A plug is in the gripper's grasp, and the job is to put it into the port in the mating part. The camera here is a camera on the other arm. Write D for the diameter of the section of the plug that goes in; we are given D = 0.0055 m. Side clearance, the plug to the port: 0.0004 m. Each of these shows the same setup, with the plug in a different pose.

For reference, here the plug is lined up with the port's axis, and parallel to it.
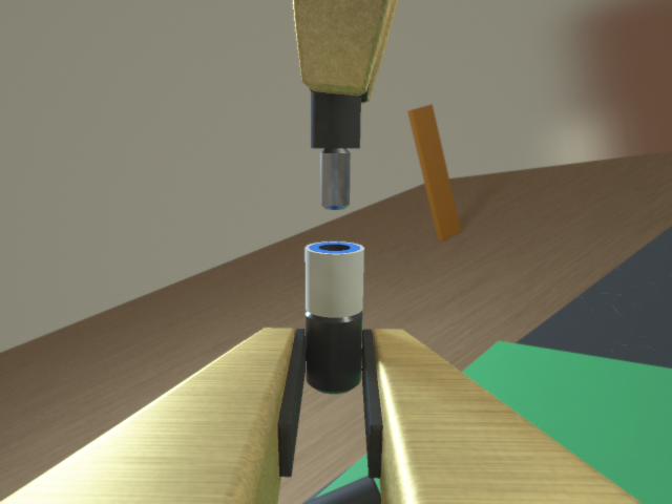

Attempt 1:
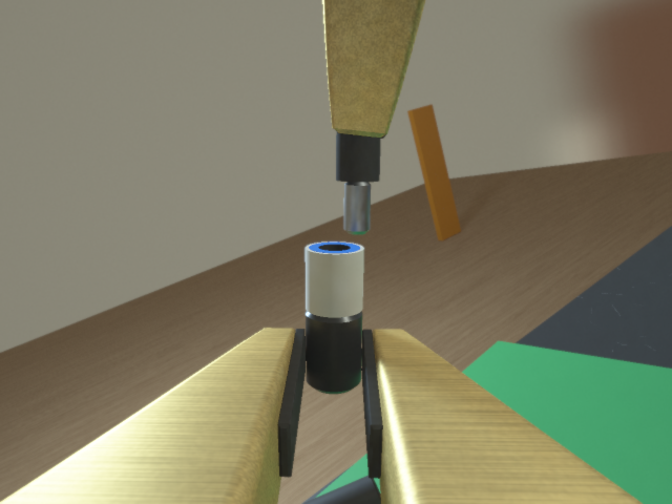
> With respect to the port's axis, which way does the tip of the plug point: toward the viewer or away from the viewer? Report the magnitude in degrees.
0°
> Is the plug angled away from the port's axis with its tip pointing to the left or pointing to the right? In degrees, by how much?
0°
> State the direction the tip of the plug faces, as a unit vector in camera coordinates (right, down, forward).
[-0.01, 0.97, 0.22]

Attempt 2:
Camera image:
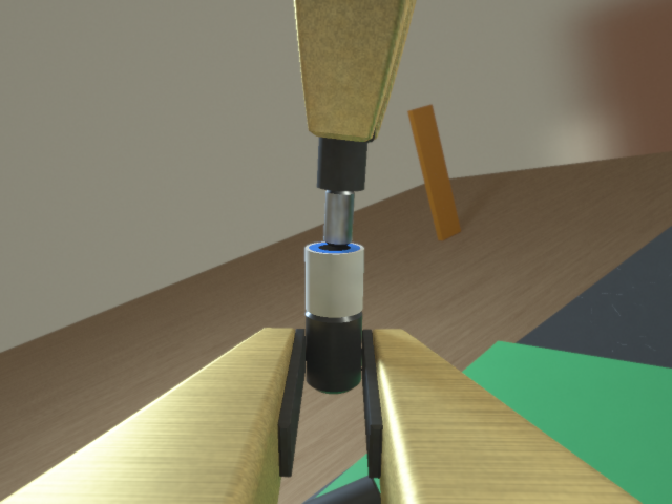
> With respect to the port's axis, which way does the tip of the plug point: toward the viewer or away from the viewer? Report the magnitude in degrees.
away, 3°
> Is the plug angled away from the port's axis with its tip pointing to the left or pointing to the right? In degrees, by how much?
left, 3°
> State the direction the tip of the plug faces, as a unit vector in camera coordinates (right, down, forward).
[-0.05, 0.96, 0.27]

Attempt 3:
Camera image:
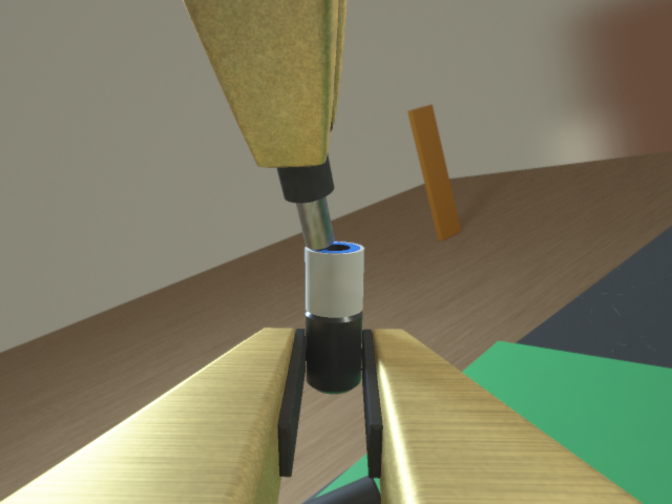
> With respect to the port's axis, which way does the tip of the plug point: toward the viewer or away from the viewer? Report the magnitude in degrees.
away, 17°
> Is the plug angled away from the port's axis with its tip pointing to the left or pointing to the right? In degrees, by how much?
right, 11°
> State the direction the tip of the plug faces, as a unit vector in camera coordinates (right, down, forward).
[0.17, 0.85, 0.50]

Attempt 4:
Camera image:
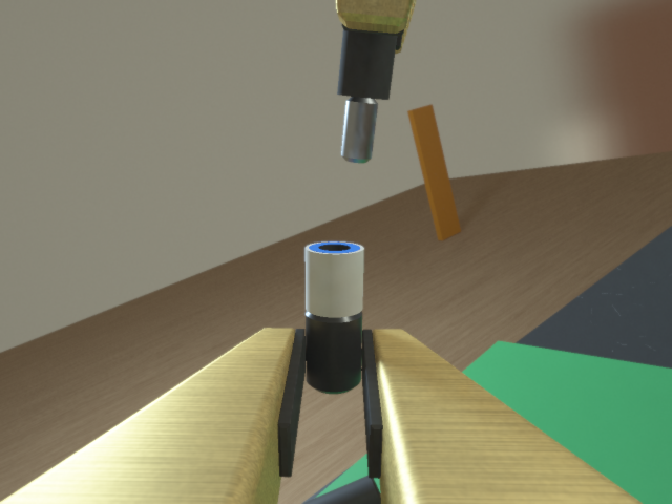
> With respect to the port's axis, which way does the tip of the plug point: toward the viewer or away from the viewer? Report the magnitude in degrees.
away, 6°
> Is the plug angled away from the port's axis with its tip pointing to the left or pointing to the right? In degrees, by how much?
left, 5°
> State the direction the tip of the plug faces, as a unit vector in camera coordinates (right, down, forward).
[-0.10, 0.94, 0.32]

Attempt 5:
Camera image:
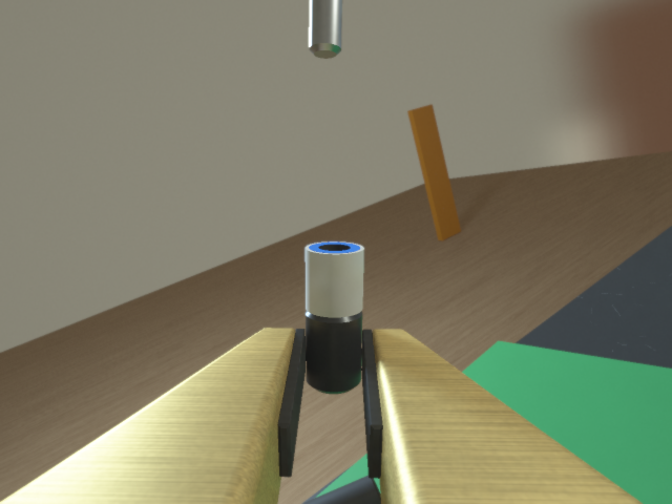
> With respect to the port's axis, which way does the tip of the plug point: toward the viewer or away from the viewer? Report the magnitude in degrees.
toward, 11°
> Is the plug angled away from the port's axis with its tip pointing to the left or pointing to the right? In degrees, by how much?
left, 1°
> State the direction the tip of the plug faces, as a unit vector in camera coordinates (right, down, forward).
[-0.02, 1.00, 0.03]

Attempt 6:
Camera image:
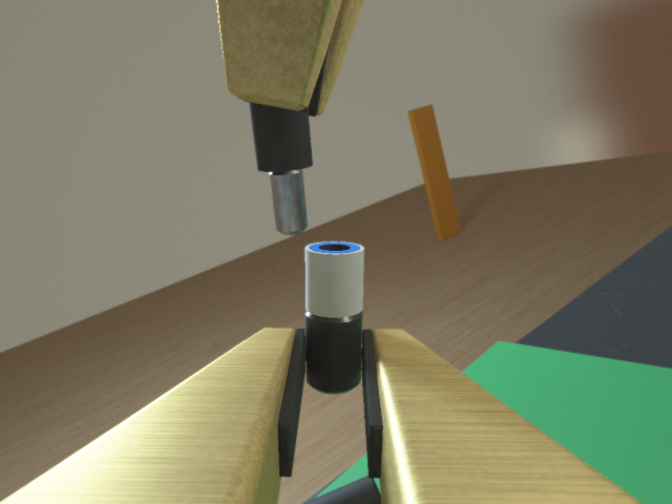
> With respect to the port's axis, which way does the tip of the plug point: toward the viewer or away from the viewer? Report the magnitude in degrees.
away, 6°
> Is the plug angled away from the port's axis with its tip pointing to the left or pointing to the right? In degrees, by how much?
right, 5°
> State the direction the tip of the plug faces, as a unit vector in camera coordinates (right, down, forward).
[0.07, 0.94, 0.33]

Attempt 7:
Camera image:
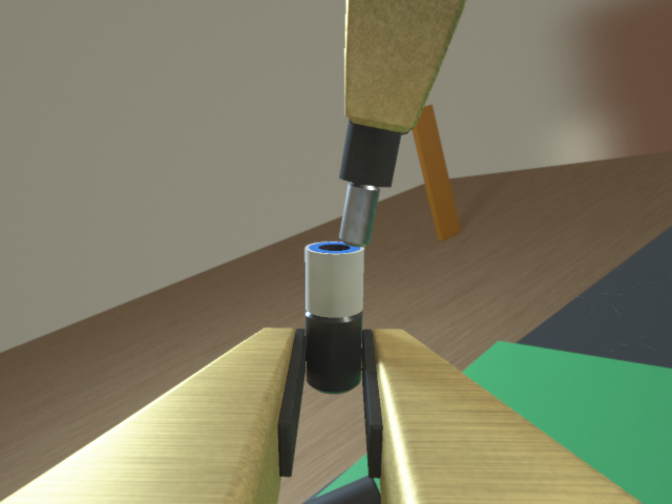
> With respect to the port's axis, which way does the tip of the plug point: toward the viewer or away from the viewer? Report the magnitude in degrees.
away, 2°
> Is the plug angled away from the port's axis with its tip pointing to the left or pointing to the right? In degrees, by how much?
left, 9°
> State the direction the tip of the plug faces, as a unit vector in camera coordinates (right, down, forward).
[-0.16, 0.95, 0.26]
